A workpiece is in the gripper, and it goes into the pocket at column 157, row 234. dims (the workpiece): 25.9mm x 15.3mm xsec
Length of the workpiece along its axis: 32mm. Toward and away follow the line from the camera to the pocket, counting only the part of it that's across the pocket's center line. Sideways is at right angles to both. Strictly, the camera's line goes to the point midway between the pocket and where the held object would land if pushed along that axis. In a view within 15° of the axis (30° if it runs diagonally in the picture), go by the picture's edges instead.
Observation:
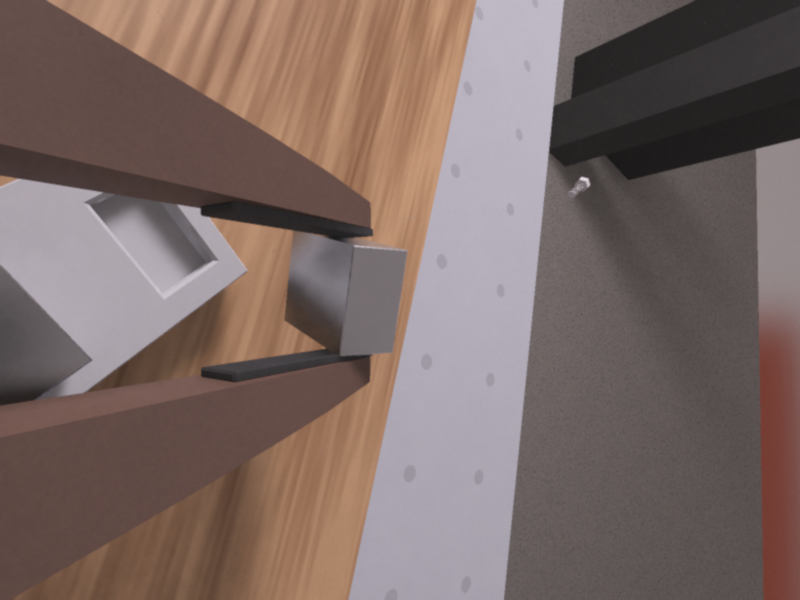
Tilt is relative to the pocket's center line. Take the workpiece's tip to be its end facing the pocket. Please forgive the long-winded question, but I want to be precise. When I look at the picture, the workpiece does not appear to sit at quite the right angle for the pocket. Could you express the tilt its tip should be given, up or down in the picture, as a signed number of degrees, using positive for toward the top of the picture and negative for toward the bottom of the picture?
-14°

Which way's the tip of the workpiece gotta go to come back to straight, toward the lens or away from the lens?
Toward

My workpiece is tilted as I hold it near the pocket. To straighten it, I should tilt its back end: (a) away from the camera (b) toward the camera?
a

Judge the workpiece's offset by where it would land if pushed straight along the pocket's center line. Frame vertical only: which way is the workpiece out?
Toward the bottom

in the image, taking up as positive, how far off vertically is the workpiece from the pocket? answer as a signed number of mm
-23.2 mm

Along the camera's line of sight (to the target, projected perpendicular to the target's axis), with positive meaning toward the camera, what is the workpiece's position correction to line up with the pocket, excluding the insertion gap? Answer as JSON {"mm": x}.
{"mm": 31.2}

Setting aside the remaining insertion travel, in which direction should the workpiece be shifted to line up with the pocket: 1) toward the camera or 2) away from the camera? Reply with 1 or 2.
1

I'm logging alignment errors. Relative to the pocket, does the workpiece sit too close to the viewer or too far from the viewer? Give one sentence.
It sits too far from the viewer.

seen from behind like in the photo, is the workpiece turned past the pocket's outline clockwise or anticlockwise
clockwise

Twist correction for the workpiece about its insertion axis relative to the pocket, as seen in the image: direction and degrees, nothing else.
counterclockwise 37°
